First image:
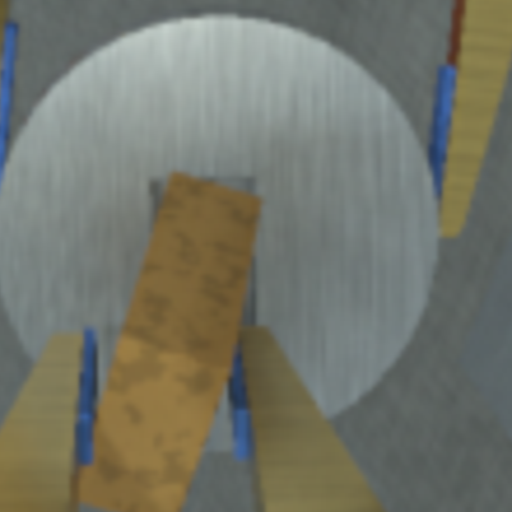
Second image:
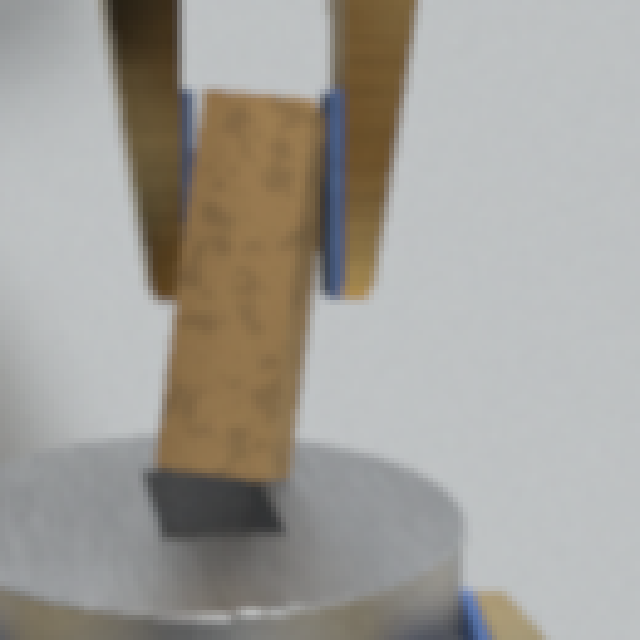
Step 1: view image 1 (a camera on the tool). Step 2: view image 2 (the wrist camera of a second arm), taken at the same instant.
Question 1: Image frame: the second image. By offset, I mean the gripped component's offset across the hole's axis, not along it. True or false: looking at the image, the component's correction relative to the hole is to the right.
False
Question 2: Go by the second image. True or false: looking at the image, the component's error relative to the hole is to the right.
True
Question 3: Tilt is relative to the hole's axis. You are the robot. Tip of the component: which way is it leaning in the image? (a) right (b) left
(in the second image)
b
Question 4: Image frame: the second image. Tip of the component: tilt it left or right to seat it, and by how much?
Right by 7°
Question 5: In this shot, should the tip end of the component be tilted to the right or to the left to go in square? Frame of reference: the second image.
It should be tilted to the right.
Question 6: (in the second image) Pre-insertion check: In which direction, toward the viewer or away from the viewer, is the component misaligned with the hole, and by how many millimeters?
Toward the viewer, 2.0 mm
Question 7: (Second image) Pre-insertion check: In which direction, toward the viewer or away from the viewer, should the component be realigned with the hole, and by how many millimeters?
Away from the viewer, 2.0 mm
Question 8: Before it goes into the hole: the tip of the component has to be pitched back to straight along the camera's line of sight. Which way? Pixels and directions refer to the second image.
Away from the lens
